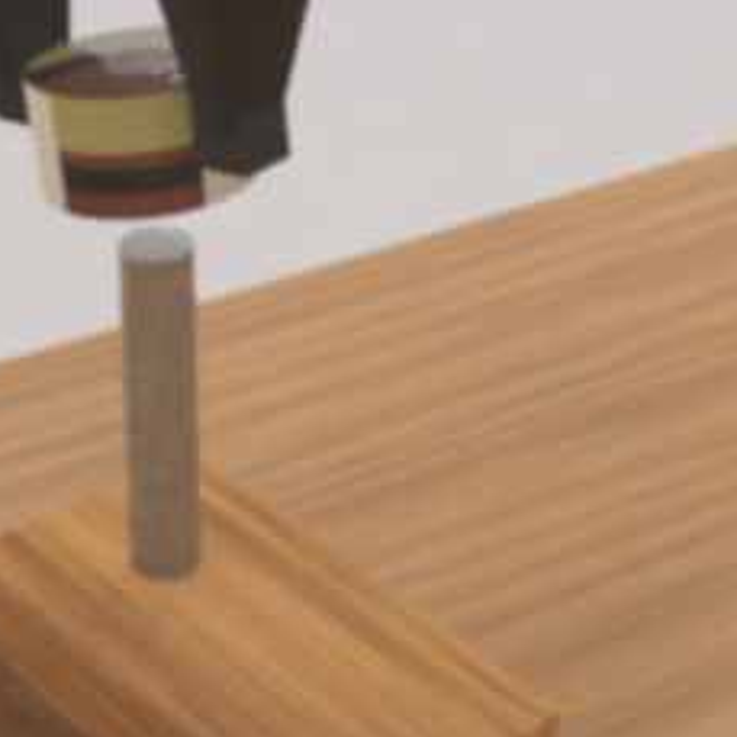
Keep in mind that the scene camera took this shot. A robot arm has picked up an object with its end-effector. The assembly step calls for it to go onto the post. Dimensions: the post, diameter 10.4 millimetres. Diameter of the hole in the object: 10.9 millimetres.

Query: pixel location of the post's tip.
(155, 243)
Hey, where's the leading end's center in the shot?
(152, 177)
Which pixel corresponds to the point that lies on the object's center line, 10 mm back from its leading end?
(143, 107)
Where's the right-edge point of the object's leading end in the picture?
(262, 164)
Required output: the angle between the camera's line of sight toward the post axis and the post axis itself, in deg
62
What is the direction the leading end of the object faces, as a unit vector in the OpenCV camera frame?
[0.07, 0.94, 0.34]
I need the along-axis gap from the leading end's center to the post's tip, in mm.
10.0
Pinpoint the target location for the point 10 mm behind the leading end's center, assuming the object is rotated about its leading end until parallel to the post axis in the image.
(150, 109)
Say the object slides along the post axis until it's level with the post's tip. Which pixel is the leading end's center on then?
(154, 243)
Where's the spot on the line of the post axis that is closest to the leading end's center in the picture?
(153, 177)
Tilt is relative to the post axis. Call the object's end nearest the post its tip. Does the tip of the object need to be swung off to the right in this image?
No.
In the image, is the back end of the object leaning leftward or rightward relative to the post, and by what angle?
Leftward, 5°
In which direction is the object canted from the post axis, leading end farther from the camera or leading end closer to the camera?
Closer
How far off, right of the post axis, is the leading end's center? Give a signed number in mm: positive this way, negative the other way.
-0.1
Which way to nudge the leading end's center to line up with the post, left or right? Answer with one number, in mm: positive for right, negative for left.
+0.1
